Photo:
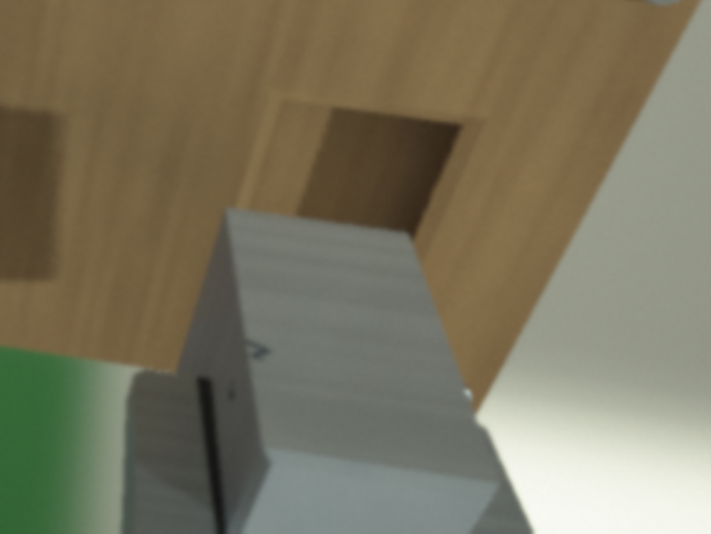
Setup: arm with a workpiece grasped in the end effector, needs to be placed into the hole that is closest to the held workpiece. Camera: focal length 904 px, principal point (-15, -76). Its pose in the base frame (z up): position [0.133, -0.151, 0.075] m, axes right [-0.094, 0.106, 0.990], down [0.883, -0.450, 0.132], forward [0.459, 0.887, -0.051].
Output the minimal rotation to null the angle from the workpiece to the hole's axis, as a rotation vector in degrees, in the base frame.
[0, 0, -3]
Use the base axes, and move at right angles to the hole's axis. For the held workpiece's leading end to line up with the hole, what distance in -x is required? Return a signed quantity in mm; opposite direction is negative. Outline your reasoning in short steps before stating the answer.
Move right ≈ 9.9 mm, along [-0.43, 0.00, 0.90]
Move away from the camera ≈ 6.6 mm, along [0.90, 0.00, 0.43]
x: 9.9 × -0.43 + 6.6 × 0.9 = 1.7 mm
Final answer: -1.7
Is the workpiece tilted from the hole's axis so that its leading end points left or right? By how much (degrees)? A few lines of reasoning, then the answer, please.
Leading end at (280, 305)
20 mm back along its center line: (313, 476)
If it were straight, that would be at (316, 470)
The difference has a component of 4.7 px left
At about 10.27 px/mm, that's 4.7 / 10.27 = 0.5 mm
Its rear end leans asin(0.5 / 20) = 1° that way, so its leading end points right
Final answer: right, 1°
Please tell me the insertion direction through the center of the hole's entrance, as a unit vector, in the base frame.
[0.00, 1.00, 0.00]
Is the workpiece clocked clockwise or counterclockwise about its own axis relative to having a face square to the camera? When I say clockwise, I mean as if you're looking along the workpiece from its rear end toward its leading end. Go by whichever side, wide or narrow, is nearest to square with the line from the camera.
clockwise
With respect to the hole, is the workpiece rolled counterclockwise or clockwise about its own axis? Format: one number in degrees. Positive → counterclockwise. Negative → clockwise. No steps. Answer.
0
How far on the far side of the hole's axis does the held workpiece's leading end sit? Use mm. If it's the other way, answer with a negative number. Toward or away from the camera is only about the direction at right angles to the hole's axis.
-6.6
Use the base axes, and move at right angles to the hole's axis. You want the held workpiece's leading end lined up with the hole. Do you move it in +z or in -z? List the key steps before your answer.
Move right ≈ 9.9 mm, along [-0.43, 0.00, 0.90]
Move away from the camera ≈ 6.6 mm, along [0.90, 0.00, 0.43]
z: 9.9 × 0.9 + 6.6 × 0.43 = 11.7 mm
Final answer: +z
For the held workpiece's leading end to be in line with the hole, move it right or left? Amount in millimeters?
right, 9.9 mm
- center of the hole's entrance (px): (337, 215)
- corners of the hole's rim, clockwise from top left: (283, 102), (466, 128), (385, 314), (225, 290)
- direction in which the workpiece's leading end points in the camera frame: [0.11, -0.49, 0.86]
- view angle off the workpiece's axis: 53°
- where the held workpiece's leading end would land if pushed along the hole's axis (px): (255, 193)
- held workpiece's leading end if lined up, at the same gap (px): (375, 331)
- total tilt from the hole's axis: 3°
